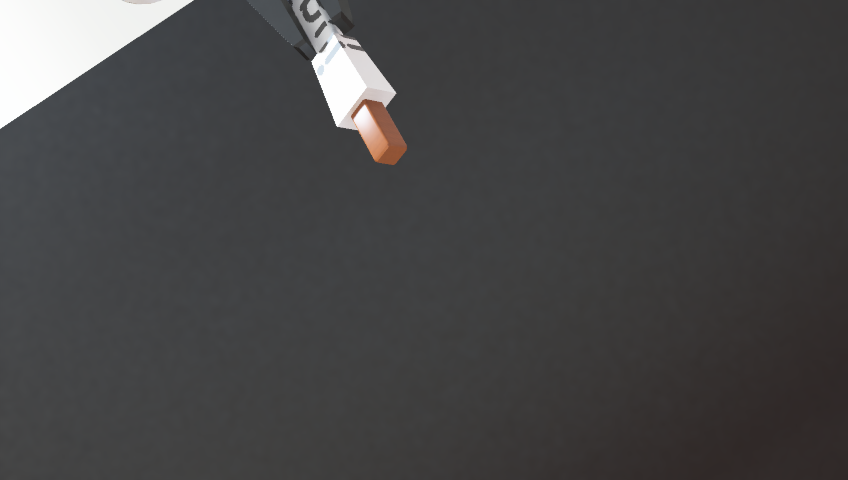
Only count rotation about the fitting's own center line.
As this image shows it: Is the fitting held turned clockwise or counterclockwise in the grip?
Counterclockwise

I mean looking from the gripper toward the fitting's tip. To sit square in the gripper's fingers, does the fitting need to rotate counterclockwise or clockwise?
Counterclockwise

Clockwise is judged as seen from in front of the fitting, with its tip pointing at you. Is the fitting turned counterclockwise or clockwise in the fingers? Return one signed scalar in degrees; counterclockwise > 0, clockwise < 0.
27

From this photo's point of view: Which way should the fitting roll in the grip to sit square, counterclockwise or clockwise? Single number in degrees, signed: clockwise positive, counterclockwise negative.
27
